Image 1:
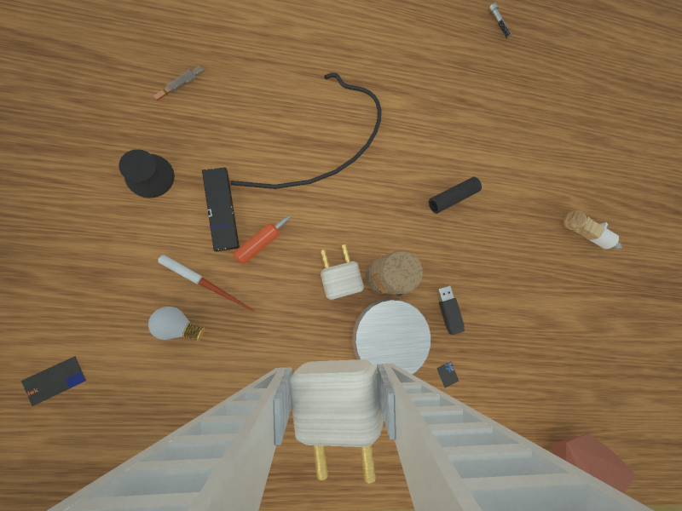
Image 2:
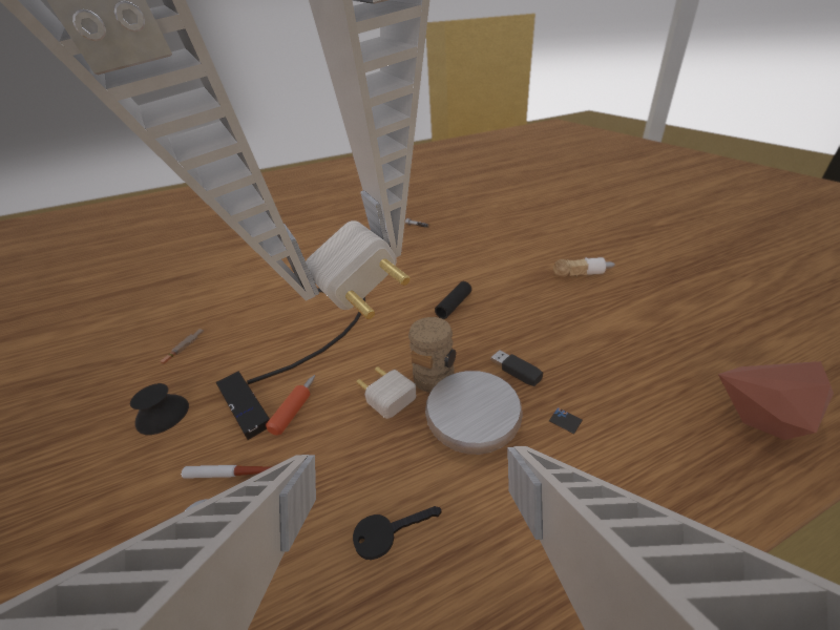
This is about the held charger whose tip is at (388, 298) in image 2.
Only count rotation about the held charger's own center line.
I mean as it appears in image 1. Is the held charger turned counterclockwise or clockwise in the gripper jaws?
clockwise
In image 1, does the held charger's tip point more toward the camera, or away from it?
away
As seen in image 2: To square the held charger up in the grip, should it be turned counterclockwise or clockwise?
clockwise
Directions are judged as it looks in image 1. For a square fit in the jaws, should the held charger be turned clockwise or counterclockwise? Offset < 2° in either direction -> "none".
counterclockwise
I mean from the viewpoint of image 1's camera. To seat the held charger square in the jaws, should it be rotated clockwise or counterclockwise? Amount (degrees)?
counterclockwise, 18°
